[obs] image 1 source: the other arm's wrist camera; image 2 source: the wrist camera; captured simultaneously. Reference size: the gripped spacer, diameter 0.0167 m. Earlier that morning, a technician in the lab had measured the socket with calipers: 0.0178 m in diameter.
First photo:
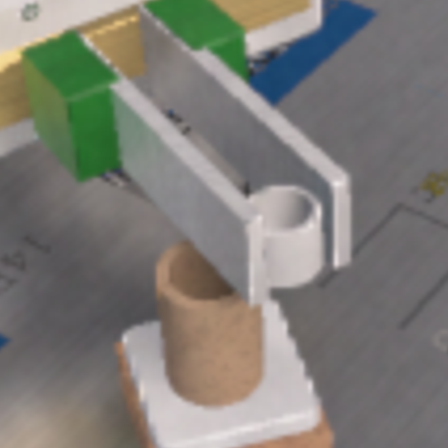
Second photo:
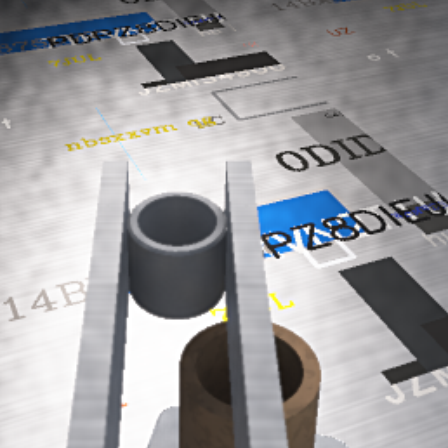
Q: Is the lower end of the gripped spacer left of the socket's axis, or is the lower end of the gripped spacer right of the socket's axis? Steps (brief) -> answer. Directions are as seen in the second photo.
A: Lower end at (177, 285), socket at (249, 367)
Gap along the axis ≈ 6.9 mm
Pushed straight in, it lands at (176, 316)
Its miss has a component of 73.7 px left
Scale that way ≈ 5.84 px/mm
Offset = 73.7 / 5.84 = 12.6 mm
Final answer: Left
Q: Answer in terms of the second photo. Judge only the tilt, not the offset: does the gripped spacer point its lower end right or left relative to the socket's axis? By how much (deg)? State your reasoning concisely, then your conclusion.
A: Lower end at (177, 285)
10 mm back along its center line: (177, 240)
If it were straight, that would be at (177, 238)
The difference has a component of 0.3 px right
At about 5.92 px/mm, that's 0.3 / 5.92 = 0.1 mm
Its back end leans asin(0.1 / 10) = 1° that way, so its lower end points left
Final answer: Left, 1 degree
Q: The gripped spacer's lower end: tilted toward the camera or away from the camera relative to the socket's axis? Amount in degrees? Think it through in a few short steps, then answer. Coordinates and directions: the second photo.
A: If it were straight, the gripped spacer would be seen about 51° from end-on
It's seen about 47° from end-on
Its back end leans 51 - 47 = 4° toward the camera, so its lower end points away from the camera
Final answer: Away, 4 degrees
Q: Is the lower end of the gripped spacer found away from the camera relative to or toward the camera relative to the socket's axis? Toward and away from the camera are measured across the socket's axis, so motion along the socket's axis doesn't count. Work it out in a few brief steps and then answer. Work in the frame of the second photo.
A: The second photo: lower end at (177, 285), socket at (249, 367)
The first photo: lower end at (284, 261), socket at (208, 271)
Let g be the gap along the axis, d the offset away from the second photo's camera, and s the offset to the right in the second photo
s ≈ -12.6 mm
In the second photo it looks 12.6 mm out along the axis: 0.72 g + 0.7 d + 0.04 s = 12.6
In the first photo it looks 1.1 mm out along the axis: 0.71 g - 0.64 d - 0.29 s = 1.1
Solving: g = 6.9 mm, d = 11.6 mm
Final answer: Away
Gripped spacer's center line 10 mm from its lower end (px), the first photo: (281, 225)
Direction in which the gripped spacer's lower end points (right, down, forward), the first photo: [0.09, 0.73, 0.67]
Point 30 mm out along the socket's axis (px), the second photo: (257, 216)
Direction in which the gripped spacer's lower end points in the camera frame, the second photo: [0.00, 0.87, 0.50]
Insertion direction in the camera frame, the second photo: [0.00, 0.90, 0.44]
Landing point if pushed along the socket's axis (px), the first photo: (284, 284)
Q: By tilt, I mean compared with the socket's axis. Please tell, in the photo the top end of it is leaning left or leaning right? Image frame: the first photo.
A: left
